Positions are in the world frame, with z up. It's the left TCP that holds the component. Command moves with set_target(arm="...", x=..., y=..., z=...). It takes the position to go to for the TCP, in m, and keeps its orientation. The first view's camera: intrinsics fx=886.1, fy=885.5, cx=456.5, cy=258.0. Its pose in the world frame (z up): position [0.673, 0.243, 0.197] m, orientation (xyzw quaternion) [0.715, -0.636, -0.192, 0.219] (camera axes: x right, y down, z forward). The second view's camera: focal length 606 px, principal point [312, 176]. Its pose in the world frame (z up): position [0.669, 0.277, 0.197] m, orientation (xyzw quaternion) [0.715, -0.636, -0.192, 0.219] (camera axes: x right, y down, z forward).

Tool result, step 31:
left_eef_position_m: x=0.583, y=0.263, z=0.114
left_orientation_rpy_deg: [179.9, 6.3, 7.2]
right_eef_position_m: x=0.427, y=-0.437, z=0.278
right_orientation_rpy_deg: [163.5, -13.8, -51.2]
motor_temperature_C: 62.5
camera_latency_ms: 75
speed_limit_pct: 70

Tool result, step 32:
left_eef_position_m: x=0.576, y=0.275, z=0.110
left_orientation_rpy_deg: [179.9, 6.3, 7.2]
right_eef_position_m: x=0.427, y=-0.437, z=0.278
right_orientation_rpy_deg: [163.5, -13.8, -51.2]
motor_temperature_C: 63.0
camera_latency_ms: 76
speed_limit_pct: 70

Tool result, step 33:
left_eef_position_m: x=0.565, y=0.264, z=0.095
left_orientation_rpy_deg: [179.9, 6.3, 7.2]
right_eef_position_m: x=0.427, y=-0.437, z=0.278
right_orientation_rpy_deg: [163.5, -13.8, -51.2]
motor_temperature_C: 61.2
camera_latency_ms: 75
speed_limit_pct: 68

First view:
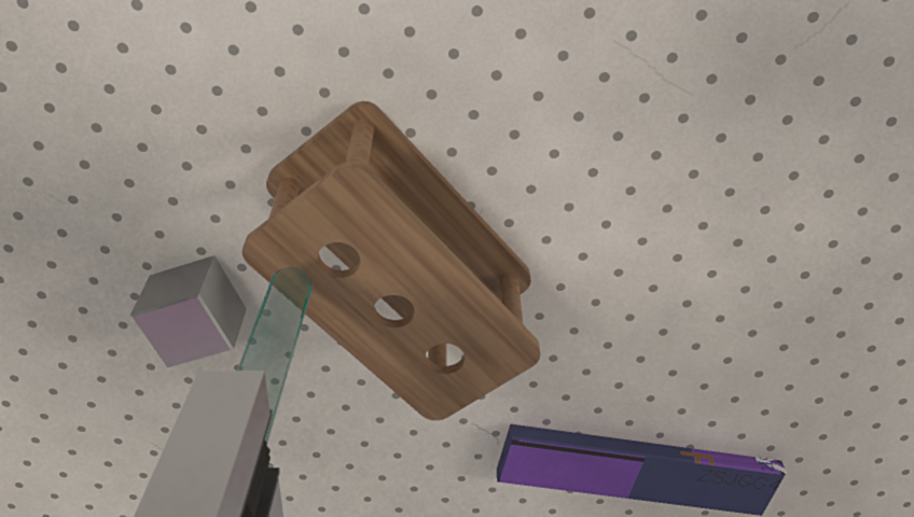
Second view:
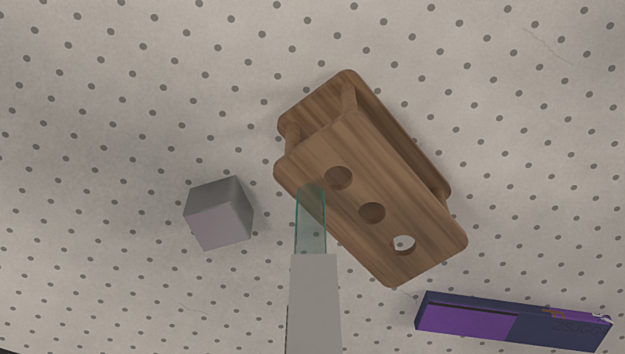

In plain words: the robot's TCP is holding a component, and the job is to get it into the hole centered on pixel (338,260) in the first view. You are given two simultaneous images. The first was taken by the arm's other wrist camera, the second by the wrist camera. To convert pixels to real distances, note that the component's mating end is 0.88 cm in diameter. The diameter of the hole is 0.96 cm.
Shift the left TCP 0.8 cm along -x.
set_target(arm="left", x=0.557, y=0.264, z=0.095)
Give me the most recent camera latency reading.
75 ms
